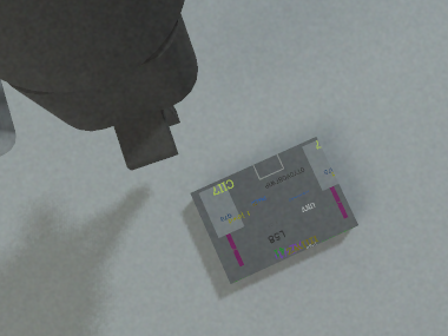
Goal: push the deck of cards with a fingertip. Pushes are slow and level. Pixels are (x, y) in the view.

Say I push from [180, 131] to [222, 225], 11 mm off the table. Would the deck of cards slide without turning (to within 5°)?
No.

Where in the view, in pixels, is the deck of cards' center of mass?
[273, 210]

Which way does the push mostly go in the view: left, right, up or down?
down
